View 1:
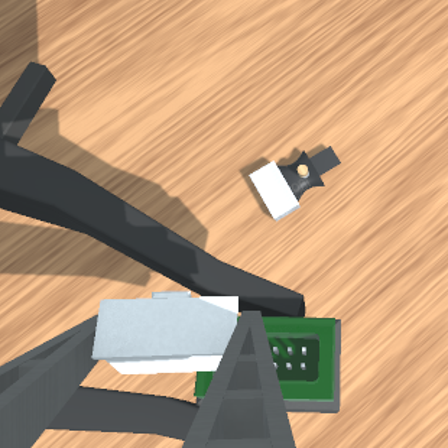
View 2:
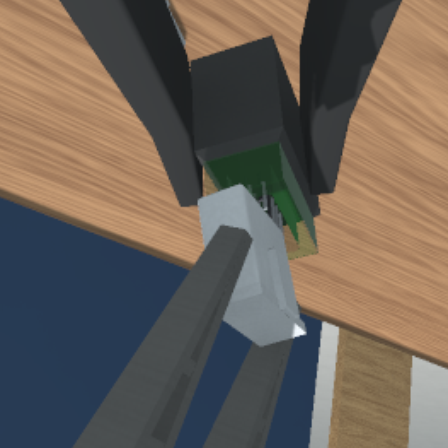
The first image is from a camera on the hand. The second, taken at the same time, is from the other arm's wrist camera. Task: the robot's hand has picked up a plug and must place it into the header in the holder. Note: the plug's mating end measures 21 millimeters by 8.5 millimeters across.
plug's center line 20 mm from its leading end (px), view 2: x=260, y=319
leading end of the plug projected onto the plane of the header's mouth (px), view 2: x=239, y=182
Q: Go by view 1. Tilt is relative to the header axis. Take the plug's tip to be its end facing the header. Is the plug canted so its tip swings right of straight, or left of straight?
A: Left
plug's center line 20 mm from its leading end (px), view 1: x=168, y=326
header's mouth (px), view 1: x=266, y=355
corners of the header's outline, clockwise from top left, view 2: x=227, y=204, x=271, y=193, x=300, y=250, x=261, y=259
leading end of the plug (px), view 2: x=242, y=217
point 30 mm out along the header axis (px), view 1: x=251, y=334
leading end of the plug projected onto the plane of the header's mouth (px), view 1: x=186, y=353
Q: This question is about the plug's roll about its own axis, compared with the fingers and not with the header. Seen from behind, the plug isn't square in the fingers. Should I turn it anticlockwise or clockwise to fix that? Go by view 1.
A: clockwise
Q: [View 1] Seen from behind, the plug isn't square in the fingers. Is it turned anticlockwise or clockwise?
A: anticlockwise
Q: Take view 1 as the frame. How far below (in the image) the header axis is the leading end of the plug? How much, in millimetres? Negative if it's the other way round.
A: -0.4
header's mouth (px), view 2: x=266, y=228
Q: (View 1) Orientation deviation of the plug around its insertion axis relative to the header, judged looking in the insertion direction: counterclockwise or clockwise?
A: counterclockwise
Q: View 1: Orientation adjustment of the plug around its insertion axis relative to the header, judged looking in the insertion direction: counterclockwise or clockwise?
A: clockwise
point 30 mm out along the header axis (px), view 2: x=278, y=363
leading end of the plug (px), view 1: x=178, y=348
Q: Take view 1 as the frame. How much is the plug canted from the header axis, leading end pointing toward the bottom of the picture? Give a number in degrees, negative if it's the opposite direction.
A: 3
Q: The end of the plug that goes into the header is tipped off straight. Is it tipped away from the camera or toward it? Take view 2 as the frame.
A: toward
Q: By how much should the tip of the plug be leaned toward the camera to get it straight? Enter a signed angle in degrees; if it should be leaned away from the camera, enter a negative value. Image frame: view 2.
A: -5°
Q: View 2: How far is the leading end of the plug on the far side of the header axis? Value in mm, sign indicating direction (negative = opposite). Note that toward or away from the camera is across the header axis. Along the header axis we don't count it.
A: -15.9
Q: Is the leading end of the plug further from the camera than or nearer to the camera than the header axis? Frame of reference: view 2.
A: nearer
